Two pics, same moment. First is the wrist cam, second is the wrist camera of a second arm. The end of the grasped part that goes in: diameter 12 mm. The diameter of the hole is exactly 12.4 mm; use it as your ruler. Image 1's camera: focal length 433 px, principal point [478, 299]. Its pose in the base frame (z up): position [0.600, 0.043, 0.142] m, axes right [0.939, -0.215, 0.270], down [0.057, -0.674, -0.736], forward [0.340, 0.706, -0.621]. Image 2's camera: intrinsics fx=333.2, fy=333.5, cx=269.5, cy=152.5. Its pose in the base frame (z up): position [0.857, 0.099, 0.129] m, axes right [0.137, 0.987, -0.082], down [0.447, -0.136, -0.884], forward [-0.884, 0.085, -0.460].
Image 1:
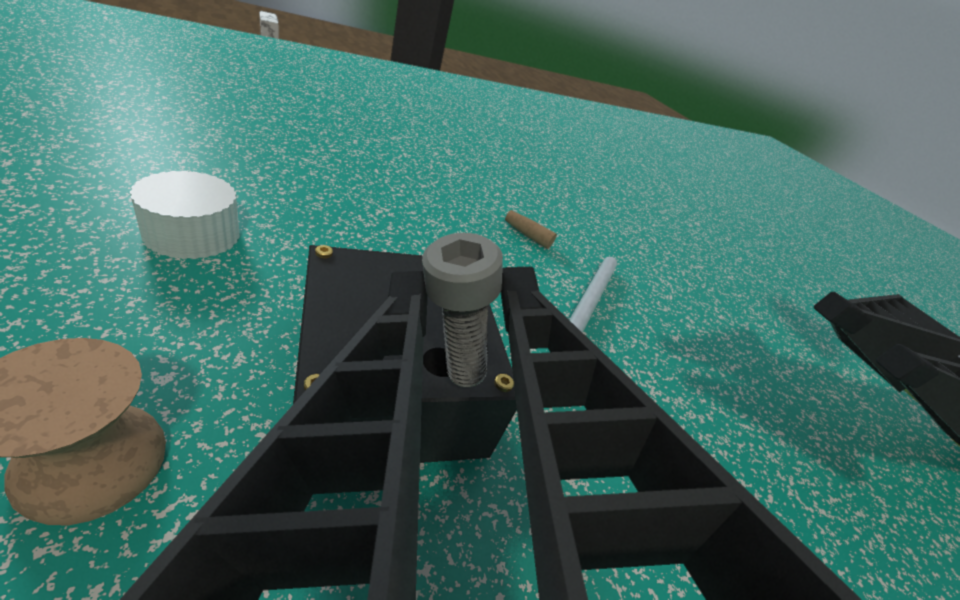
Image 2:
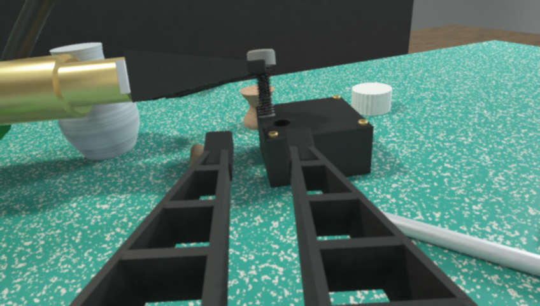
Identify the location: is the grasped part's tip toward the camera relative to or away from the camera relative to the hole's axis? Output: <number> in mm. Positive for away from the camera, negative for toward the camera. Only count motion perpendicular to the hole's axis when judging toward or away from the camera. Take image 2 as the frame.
-5.7
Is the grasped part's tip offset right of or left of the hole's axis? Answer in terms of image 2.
left
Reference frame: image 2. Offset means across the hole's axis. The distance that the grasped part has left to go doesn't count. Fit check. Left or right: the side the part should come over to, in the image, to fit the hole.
Right
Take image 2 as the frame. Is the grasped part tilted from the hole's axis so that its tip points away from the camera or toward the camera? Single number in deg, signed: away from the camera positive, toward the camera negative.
-16.4
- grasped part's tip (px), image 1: [467, 371]
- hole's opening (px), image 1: [441, 361]
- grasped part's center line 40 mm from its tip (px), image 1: [462, 265]
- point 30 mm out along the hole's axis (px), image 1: [464, 292]
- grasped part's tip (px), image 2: [266, 116]
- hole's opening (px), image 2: [281, 123]
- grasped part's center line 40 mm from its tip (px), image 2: [261, 56]
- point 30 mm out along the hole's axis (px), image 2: [278, 81]
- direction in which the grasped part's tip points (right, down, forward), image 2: [0.09, 0.98, 0.19]
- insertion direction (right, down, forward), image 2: [0.08, 0.88, 0.46]
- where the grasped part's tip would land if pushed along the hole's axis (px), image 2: [267, 127]
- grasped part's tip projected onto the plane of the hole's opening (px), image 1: [460, 388]
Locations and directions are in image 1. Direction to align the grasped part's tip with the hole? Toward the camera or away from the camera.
away
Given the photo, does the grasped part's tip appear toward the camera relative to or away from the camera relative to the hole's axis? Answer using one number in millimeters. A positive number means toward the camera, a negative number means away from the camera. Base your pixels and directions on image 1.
7.6
